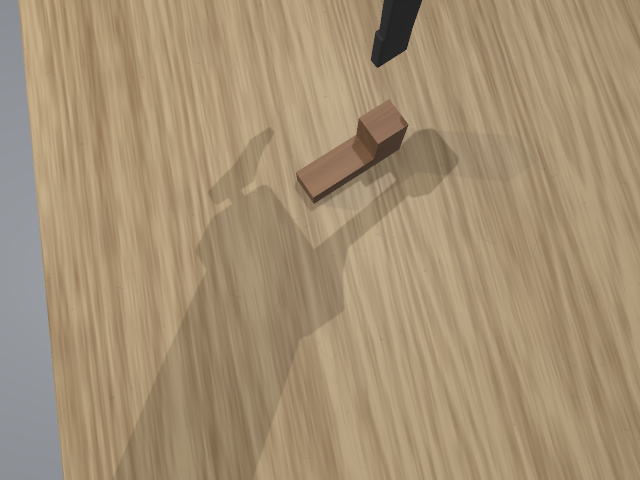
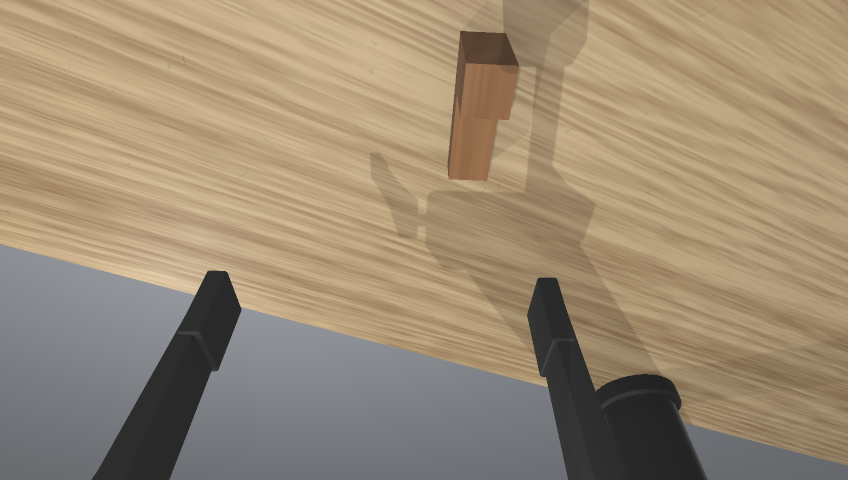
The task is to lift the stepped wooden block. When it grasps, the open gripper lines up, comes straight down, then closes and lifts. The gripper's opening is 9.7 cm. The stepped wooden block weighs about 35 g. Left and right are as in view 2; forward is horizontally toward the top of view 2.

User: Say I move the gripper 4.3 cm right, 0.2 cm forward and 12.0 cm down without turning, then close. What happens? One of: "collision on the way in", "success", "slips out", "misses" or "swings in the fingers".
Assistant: success

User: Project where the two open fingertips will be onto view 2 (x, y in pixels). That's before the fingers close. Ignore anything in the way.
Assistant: [389, 115] and [573, 120]

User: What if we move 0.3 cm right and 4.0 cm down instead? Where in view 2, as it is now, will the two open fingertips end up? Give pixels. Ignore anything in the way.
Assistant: [274, 214] and [520, 219]

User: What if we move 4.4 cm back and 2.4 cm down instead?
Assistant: [281, 317] and [505, 321]

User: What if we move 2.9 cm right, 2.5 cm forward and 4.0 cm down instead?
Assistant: [334, 157] and [605, 164]

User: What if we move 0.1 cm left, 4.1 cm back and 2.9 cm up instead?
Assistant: [240, 436] and [526, 440]

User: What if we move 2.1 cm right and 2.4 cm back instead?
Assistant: [312, 335] and [578, 340]

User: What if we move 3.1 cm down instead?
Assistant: [261, 228] and [517, 234]

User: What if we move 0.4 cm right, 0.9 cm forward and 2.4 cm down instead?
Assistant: [260, 223] and [534, 229]

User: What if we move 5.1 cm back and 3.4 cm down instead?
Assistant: [289, 309] and [501, 313]
